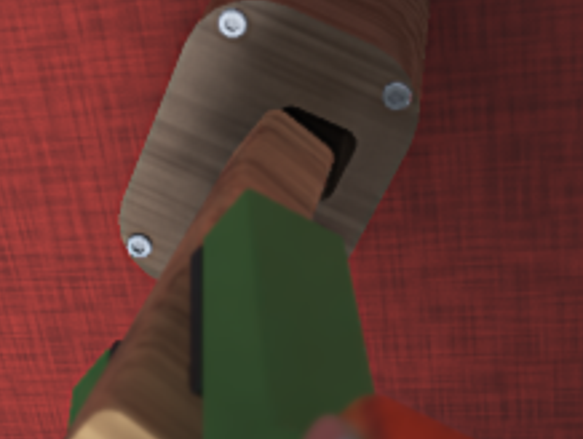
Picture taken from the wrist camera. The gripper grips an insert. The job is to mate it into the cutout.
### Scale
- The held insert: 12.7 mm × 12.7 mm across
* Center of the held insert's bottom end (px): (281, 160)
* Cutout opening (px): (305, 154)
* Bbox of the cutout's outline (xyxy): [249, 100, 362, 205]
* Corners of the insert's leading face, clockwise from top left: (273, 103), (339, 156), (288, 214), (224, 164)
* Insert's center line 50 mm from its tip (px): (211, 304)
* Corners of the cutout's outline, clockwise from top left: (282, 100), (362, 136), (326, 205), (249, 171)
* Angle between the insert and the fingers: 21°
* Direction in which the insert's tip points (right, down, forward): [0.22, -0.43, 0.88]
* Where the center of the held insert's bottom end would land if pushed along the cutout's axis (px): (286, 144)
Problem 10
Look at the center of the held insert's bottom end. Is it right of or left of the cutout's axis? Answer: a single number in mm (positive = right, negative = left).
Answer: -3.3
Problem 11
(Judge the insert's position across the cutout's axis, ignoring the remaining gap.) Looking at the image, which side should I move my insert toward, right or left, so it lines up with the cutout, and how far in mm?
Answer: Right, 3.3 mm
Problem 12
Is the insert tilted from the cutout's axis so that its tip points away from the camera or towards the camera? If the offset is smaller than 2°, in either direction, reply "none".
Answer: Away
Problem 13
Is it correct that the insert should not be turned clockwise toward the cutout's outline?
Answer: Yes
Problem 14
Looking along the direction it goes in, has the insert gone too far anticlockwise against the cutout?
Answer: No
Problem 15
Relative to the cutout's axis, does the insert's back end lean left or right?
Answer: Left
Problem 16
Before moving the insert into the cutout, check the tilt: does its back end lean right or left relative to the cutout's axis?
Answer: Left
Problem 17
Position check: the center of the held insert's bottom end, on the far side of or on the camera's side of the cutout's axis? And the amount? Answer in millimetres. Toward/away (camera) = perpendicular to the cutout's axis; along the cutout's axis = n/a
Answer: Camera's side, 0.6 mm
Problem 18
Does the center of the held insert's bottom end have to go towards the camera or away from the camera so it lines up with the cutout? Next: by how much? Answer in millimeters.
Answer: Away, 0.6 mm
